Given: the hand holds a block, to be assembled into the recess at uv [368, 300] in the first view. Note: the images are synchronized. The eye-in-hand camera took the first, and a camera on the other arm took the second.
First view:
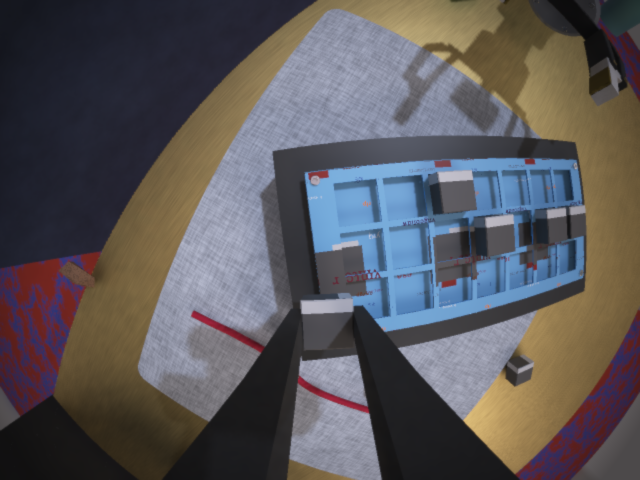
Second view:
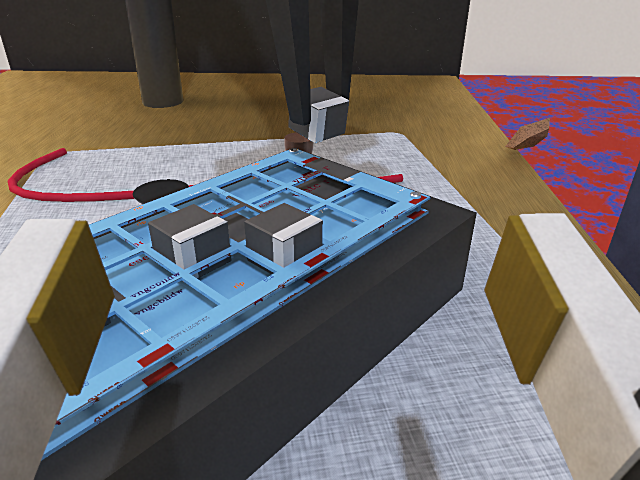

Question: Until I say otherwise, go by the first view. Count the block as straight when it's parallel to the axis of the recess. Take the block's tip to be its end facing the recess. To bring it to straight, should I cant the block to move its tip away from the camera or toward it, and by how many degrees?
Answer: Tip toward the camera, 8°
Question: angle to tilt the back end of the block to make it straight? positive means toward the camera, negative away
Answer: -8°
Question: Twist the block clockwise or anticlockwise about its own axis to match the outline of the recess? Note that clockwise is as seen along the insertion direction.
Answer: anticlockwise
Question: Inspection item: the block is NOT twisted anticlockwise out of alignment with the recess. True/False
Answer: True
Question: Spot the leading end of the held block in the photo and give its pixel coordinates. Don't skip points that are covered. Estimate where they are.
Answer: (327, 315)
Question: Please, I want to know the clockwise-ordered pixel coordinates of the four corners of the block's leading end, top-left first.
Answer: (305, 295), (347, 293), (349, 334), (307, 336)
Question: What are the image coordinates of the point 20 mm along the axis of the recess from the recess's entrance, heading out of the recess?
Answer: (375, 311)
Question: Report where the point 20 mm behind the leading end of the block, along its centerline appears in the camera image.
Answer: (327, 325)
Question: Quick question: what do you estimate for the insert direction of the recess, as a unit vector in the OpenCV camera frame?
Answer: [0.01, -0.07, 1.00]
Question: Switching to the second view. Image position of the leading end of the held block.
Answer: (316, 131)
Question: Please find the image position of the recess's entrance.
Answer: (286, 170)
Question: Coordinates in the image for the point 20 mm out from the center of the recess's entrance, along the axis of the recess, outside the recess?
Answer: (285, 136)
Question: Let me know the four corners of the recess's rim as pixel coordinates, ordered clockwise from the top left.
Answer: (256, 170), (287, 158), (317, 170), (286, 183)
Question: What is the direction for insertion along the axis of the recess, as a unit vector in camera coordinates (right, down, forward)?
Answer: [-0.01, 0.85, 0.52]
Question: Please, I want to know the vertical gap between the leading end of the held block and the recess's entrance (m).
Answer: 0.0166 m
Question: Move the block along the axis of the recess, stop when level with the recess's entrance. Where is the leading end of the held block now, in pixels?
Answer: (316, 158)
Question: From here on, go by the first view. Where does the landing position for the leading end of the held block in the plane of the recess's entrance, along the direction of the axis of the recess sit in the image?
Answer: (326, 306)
